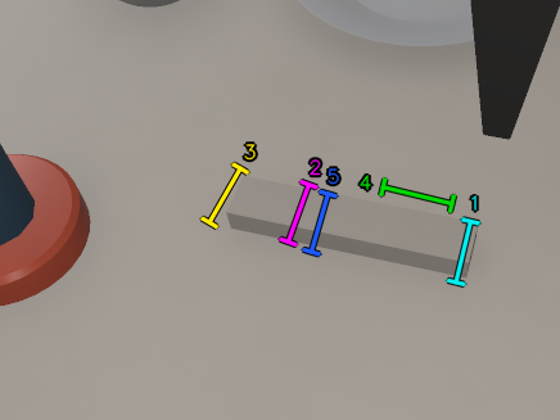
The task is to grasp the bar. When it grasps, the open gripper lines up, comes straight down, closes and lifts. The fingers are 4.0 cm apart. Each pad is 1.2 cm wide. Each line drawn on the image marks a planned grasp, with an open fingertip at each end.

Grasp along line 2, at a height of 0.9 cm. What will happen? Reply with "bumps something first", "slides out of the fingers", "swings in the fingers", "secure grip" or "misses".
secure grip
